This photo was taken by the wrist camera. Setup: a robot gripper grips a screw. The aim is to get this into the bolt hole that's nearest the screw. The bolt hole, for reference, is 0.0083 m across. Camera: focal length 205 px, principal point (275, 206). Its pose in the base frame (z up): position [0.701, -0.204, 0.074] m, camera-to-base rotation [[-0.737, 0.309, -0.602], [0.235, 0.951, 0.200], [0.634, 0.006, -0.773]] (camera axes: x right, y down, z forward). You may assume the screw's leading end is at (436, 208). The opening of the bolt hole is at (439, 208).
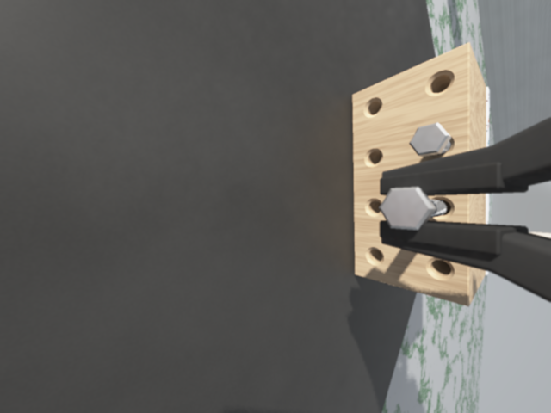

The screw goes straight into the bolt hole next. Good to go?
No. Swing the screw's tail end 4.0° left and 2.8° down in the image, pivoting on its leading end. Then push it straight in.

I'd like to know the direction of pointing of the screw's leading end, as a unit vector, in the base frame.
[-0.95, 0.32, -0.07]

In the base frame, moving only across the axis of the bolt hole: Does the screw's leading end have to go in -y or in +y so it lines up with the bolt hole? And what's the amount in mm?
0 mm
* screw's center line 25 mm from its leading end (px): (424, 208)
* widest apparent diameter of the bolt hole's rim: 21 px
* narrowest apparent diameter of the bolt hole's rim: 17 px
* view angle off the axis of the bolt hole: 12.2°
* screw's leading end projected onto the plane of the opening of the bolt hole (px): (439, 207)
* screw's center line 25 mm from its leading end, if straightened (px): (419, 211)
